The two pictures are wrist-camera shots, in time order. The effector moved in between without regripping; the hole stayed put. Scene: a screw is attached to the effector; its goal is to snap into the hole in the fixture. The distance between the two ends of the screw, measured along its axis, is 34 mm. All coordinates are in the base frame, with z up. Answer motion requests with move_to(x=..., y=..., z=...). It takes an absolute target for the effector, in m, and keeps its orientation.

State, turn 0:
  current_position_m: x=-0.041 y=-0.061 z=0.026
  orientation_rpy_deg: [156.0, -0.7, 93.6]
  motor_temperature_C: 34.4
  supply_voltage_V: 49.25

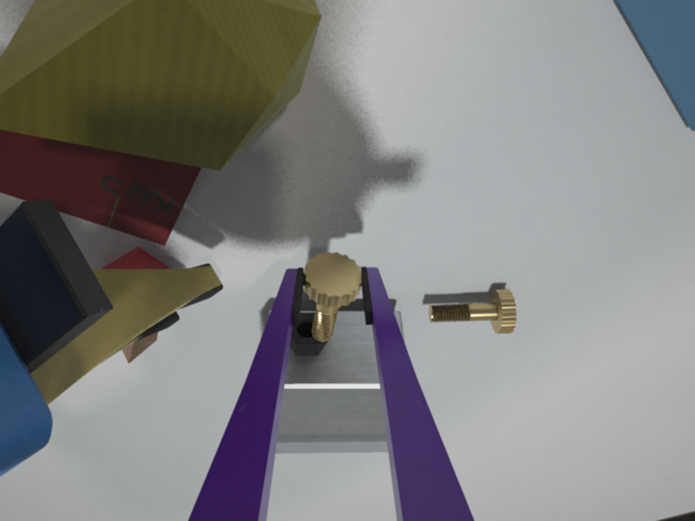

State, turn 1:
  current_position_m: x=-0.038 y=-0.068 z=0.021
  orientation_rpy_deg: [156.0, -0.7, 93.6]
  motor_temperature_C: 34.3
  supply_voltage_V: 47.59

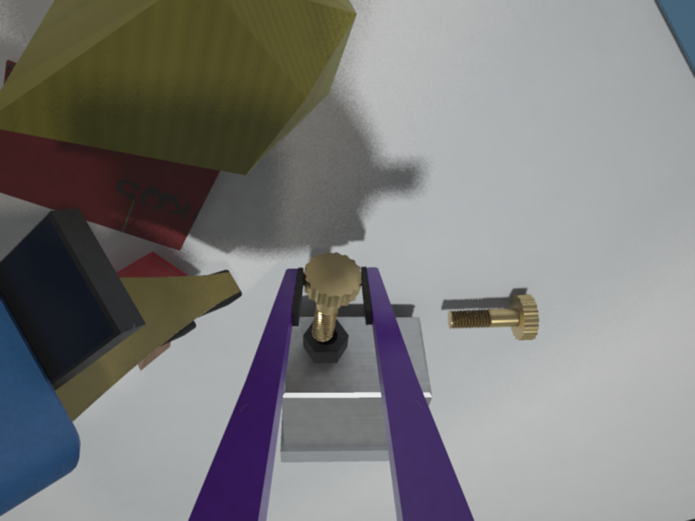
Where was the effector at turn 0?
x=-0.041 y=-0.061 z=0.026
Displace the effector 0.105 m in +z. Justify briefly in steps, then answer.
Now at x=-0.038 y=-0.068 z=0.021
Move by x=0.000 y=0.000 z=0.105
x: -0.038 + 0.000 = -0.038
y: -0.068 + 0.000 = -0.068
z: 0.021 + 0.105 = 0.126
=> move_to(x=-0.038, y=-0.068, z=0.126)
